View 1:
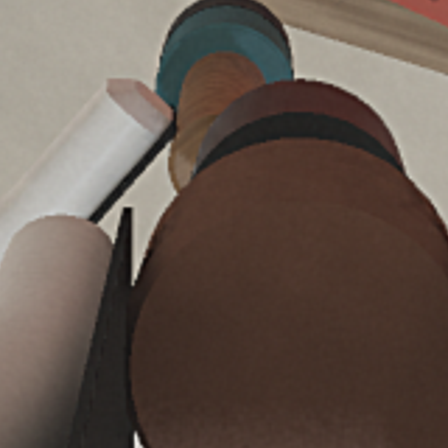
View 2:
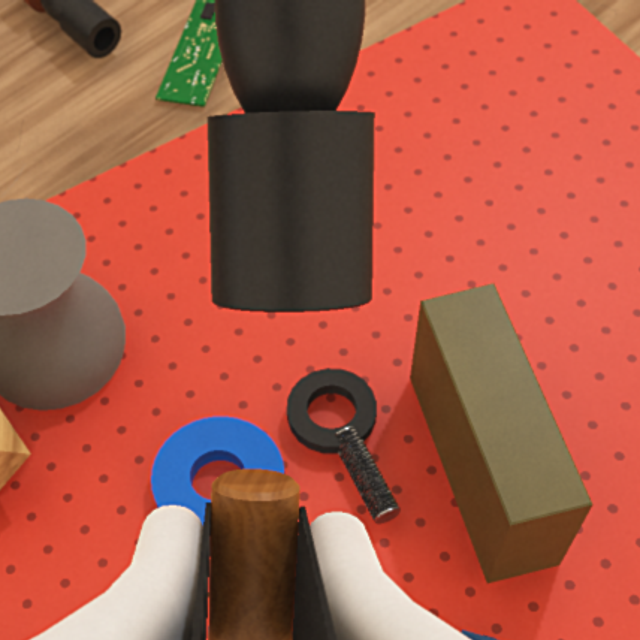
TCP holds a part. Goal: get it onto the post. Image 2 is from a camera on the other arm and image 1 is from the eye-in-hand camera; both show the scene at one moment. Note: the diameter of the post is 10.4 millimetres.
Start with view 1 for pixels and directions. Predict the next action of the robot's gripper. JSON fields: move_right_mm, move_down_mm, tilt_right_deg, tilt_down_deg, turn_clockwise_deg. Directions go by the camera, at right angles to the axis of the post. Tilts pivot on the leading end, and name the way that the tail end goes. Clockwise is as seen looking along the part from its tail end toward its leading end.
{"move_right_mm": -7.4, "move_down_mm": 2.8, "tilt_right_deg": 1, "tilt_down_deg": 3, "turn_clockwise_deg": 0}
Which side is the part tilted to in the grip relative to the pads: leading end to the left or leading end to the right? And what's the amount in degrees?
Right, 1 degree
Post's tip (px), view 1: (219, 166)
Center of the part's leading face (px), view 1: (298, 182)
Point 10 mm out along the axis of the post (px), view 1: (218, 188)
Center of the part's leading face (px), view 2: (291, 301)
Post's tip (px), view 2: (255, 480)
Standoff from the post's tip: 20 mm
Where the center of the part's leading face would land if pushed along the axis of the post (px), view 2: (284, 463)
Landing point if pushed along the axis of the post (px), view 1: (293, 138)
